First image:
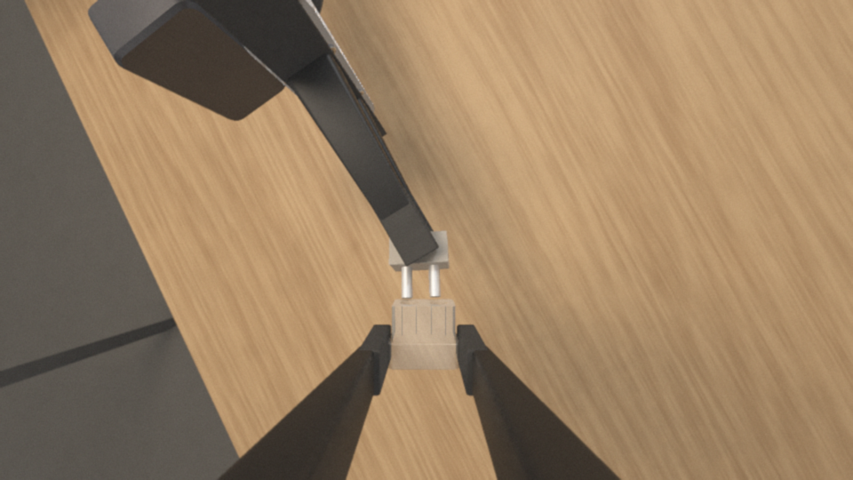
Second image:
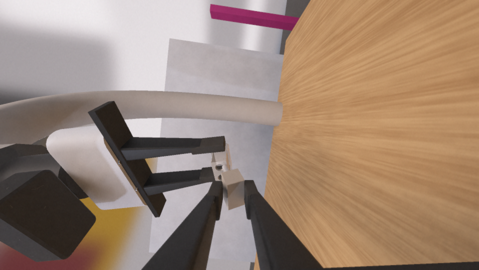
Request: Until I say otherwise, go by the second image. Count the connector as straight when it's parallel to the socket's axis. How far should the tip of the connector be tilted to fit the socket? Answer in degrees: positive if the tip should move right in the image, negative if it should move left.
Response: +19°
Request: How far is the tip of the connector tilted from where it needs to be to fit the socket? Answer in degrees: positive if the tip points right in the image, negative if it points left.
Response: -19°
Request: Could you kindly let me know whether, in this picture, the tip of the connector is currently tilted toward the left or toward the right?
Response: The tip is tilted toward the left.
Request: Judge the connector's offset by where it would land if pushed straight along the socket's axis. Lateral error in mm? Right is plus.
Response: 4 mm
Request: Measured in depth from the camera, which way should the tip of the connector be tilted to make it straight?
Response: Toward the camera
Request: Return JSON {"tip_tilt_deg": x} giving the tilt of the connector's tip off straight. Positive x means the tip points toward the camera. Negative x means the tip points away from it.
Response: {"tip_tilt_deg": -6}
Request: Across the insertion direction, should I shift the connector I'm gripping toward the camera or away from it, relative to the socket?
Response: I should shift it away from the camera.
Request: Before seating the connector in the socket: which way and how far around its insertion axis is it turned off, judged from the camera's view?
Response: clockwise 6°
